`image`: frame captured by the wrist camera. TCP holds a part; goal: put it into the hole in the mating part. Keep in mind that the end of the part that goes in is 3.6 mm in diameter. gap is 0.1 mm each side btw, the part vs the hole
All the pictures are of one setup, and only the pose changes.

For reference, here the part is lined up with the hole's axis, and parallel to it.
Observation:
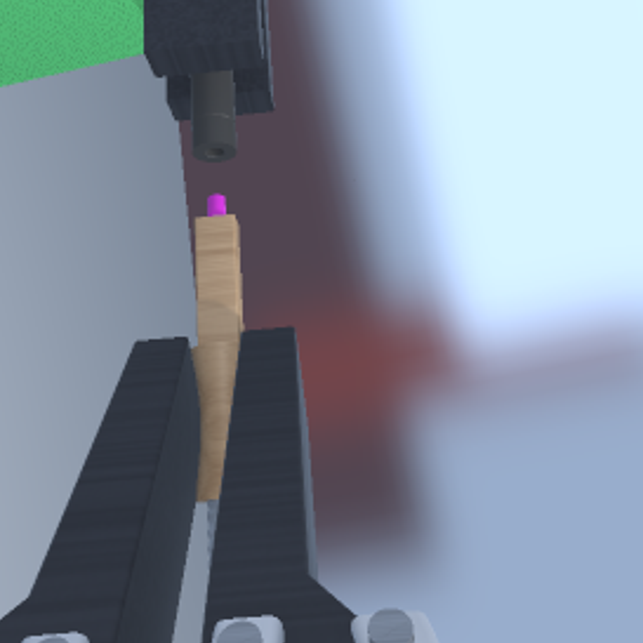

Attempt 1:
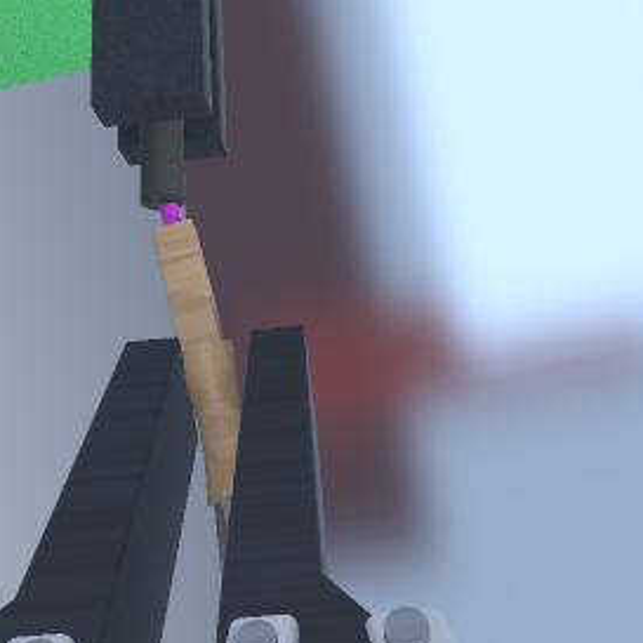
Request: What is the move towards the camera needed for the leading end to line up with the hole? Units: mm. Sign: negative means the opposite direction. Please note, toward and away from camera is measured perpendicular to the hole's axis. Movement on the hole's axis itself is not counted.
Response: -4.5
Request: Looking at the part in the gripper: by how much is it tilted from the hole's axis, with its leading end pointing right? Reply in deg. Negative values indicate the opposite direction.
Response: -12
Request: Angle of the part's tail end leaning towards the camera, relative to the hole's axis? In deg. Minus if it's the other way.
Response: +3
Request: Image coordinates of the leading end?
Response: [168, 207]
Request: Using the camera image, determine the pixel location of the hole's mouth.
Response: [162, 202]

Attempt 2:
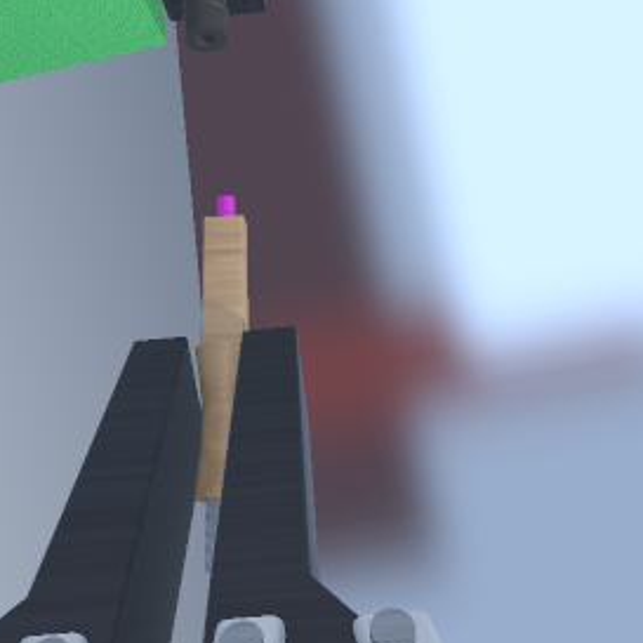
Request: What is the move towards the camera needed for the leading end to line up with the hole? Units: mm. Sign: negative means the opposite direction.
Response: +4.2
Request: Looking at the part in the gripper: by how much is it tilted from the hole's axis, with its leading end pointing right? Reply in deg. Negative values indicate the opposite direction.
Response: +2
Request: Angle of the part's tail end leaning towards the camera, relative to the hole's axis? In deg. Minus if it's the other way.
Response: +1
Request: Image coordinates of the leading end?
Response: [225, 198]
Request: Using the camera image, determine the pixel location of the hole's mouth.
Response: [206, 39]

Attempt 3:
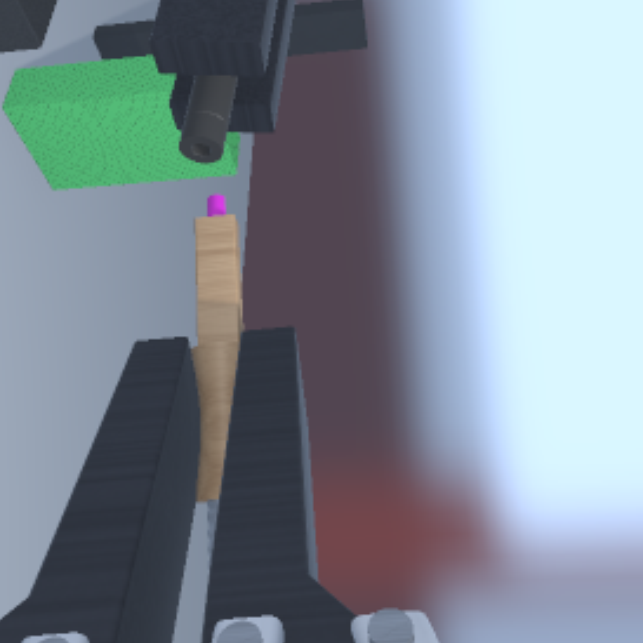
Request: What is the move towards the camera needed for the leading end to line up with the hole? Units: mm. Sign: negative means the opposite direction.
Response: +1.3
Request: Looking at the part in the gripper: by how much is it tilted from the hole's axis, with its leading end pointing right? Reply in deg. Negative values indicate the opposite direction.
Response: -12
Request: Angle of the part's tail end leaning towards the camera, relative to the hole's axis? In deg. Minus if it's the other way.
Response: -8
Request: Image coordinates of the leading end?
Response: [216, 198]
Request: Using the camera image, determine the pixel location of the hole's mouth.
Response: [200, 150]

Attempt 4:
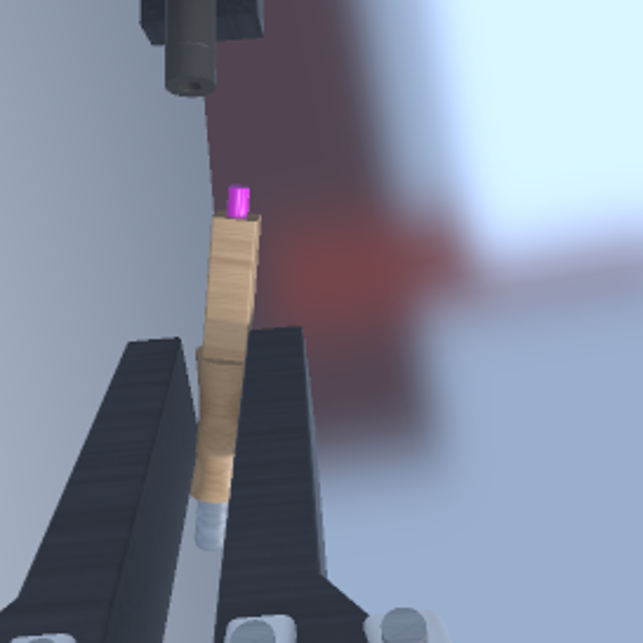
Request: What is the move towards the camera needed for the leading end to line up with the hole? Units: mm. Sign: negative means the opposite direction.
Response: -1.1
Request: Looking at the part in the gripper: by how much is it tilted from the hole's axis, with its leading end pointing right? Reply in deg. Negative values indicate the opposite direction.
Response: +5
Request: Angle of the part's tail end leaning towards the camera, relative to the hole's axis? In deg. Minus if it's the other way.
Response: -28
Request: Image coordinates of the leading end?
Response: [239, 186]
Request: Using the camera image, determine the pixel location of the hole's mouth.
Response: [190, 86]

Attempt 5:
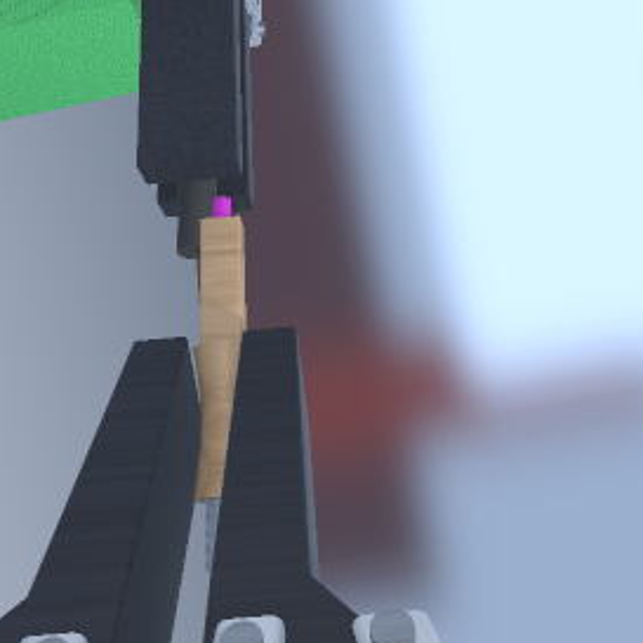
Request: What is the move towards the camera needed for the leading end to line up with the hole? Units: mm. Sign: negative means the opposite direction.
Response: -27.7
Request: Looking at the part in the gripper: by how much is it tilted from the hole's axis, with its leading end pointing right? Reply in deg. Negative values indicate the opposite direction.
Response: 0
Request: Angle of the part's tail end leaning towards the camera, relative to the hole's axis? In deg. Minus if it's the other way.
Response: 0
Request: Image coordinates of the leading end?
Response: [222, 200]
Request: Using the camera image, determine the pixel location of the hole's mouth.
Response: [196, 252]

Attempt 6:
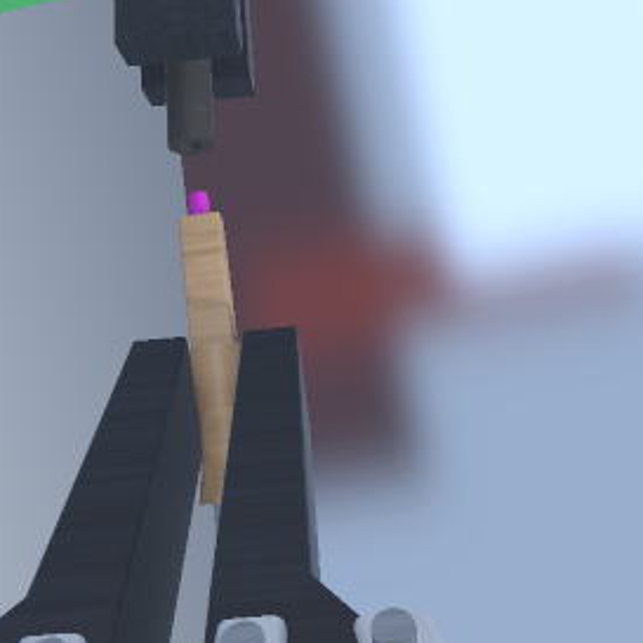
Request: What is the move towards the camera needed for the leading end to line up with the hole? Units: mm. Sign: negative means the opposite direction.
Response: +2.5
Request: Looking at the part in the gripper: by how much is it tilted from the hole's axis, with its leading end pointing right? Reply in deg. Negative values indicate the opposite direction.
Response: -4
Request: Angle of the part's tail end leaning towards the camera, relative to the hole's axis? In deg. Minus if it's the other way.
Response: +1
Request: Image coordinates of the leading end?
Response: [198, 194]
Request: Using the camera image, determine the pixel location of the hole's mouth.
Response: [191, 146]

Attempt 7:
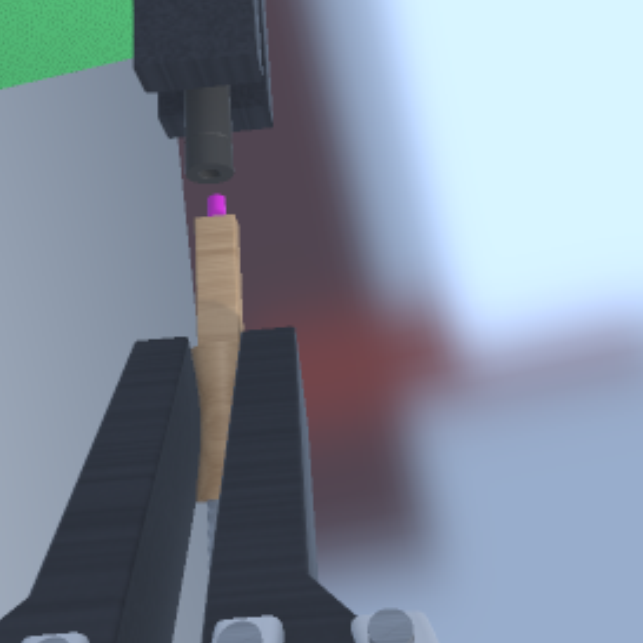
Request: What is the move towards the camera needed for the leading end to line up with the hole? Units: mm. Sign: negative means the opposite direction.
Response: +8.4
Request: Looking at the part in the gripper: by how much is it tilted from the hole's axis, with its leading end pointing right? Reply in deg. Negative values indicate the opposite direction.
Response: 0
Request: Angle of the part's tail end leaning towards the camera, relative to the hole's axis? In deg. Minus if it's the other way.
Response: 0
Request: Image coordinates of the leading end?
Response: [216, 198]
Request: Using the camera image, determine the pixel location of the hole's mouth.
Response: [209, 174]
